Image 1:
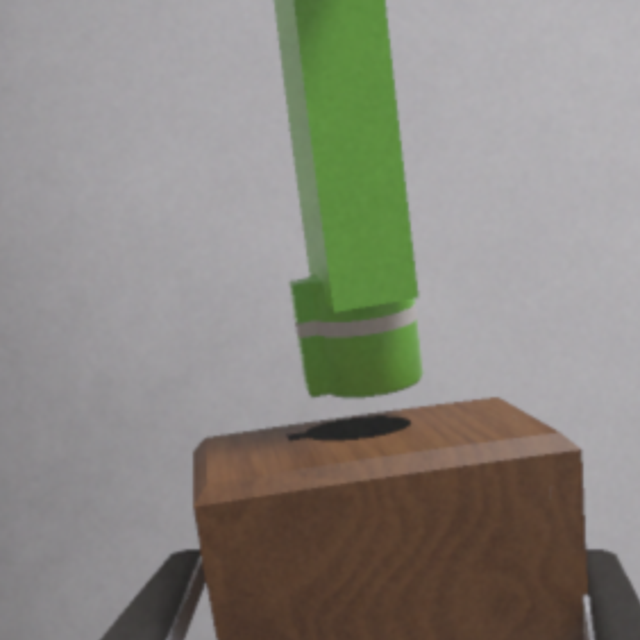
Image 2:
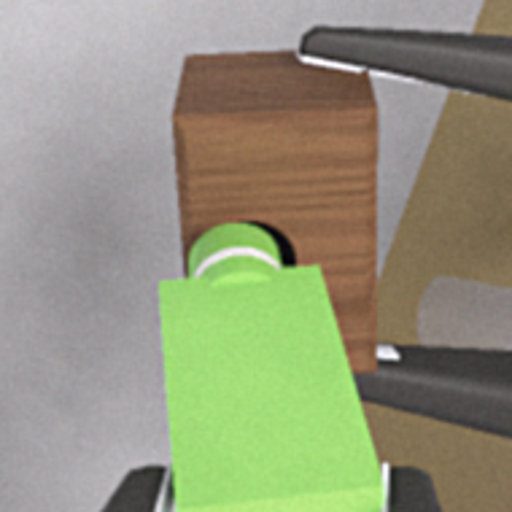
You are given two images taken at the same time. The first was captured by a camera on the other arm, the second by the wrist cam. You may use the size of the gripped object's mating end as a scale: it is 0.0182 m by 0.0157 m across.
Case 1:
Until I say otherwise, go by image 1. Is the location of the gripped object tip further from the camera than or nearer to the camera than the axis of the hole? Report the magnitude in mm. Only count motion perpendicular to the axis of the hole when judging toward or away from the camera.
Further, 3.2 mm

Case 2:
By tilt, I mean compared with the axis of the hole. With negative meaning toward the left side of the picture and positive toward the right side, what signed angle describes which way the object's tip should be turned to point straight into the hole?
-2°

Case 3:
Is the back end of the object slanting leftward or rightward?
It slants leftward.

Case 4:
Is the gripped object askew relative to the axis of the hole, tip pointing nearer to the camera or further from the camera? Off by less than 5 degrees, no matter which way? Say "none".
Further

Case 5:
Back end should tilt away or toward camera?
away
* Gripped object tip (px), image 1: (373, 383)
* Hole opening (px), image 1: (357, 427)
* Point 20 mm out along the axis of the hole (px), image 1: (344, 298)
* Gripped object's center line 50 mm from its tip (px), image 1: (332, 59)
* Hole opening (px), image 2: (250, 263)
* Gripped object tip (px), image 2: (233, 261)
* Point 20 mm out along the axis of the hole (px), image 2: (249, 317)
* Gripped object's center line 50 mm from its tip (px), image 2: (265, 437)
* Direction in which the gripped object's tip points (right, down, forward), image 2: [-0.20, -0.64, 0.75]
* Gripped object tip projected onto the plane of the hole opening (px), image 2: (234, 246)
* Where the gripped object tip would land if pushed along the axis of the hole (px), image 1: (377, 421)
